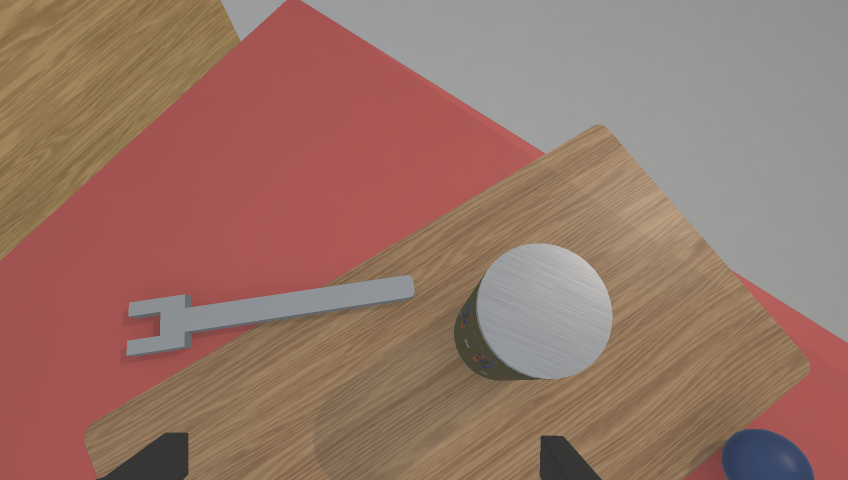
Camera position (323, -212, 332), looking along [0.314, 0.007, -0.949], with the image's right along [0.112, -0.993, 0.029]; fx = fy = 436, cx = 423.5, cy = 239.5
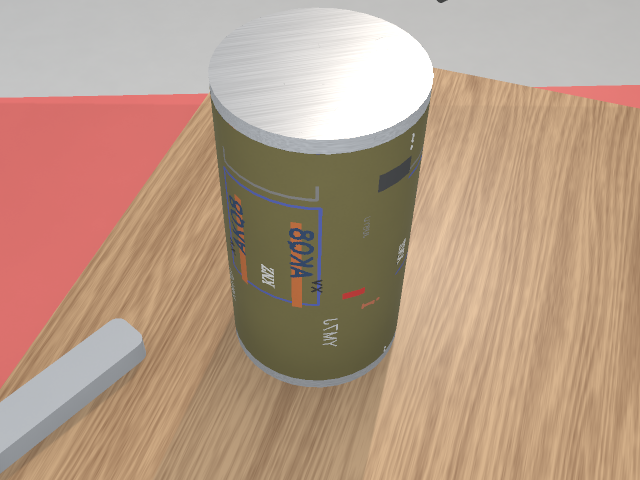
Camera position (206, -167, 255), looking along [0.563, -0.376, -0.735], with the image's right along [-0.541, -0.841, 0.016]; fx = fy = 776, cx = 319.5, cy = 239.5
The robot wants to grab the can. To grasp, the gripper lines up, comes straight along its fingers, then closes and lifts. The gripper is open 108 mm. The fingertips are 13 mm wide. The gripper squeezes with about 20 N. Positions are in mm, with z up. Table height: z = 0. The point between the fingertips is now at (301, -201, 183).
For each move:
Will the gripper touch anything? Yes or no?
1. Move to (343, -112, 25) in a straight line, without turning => No
